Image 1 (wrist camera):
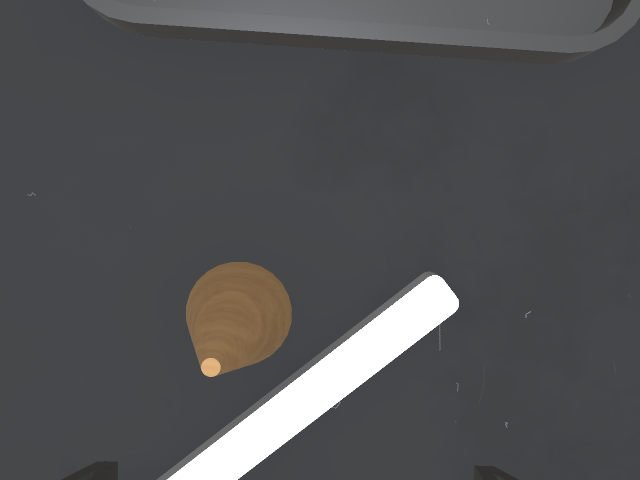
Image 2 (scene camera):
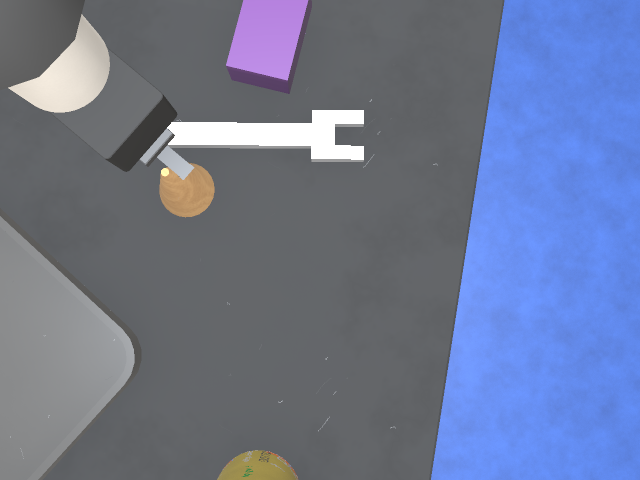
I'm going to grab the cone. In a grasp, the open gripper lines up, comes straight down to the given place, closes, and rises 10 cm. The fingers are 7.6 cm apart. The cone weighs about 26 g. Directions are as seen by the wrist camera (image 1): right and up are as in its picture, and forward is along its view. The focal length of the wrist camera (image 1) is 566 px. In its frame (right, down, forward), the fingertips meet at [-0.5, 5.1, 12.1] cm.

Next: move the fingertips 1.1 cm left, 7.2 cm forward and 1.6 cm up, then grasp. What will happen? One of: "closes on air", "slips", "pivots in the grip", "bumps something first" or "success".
success

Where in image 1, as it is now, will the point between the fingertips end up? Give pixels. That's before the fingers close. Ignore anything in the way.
[272, 340]

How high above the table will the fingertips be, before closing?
4.7 cm

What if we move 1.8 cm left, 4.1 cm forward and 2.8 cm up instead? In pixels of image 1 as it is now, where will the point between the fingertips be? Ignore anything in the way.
[239, 319]

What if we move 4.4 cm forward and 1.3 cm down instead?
[303, 456]

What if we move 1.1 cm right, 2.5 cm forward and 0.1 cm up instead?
[342, 431]

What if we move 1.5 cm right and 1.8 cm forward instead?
[363, 445]
